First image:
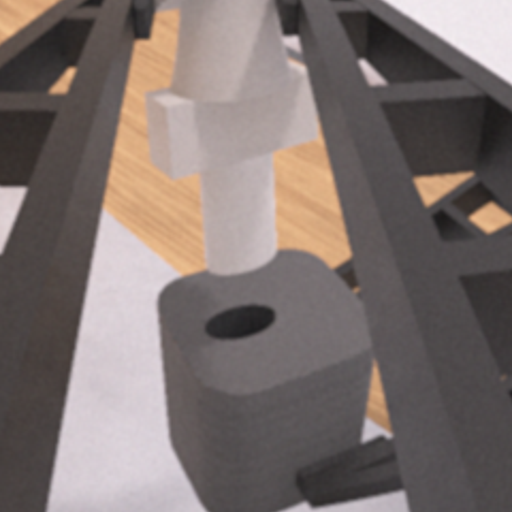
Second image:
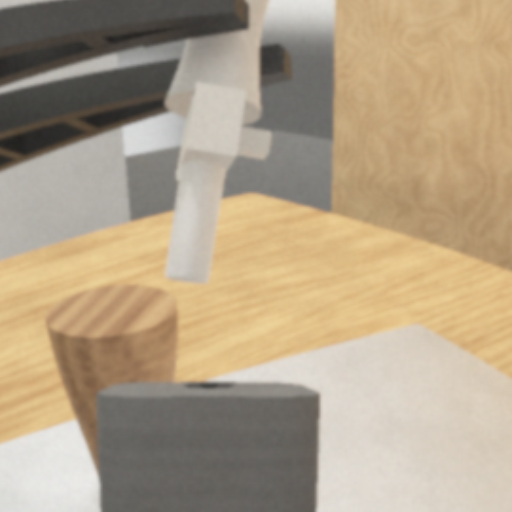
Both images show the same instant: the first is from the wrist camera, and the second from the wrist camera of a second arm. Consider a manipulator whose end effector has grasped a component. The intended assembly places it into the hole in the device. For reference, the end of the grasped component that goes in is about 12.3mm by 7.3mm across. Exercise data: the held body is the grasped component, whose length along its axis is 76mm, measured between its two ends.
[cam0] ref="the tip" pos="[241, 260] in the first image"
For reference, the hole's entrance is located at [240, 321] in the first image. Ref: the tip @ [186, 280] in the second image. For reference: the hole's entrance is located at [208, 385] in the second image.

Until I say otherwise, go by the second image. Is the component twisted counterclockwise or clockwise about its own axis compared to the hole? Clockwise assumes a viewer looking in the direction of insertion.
Counterclockwise
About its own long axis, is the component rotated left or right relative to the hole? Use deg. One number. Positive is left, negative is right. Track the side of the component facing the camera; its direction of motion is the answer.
-6
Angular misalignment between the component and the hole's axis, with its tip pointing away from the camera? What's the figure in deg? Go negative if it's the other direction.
1
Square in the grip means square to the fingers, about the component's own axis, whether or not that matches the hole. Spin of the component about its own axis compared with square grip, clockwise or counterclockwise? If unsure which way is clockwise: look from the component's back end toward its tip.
Counterclockwise
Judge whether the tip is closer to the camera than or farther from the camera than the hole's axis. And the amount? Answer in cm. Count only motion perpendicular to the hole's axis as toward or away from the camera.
Farther, 0.2 cm
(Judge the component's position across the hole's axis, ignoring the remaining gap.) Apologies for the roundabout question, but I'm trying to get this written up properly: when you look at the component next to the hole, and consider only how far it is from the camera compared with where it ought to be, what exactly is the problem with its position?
It's too far from the camera
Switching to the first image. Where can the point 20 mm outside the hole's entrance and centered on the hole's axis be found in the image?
[240, 234]
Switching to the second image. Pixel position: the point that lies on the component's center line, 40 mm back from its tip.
[220, 59]
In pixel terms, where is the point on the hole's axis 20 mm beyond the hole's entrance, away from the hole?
[208, 265]
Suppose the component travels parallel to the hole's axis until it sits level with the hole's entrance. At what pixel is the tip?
[186, 385]
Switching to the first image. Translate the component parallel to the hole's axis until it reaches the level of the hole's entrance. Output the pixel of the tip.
[241, 337]
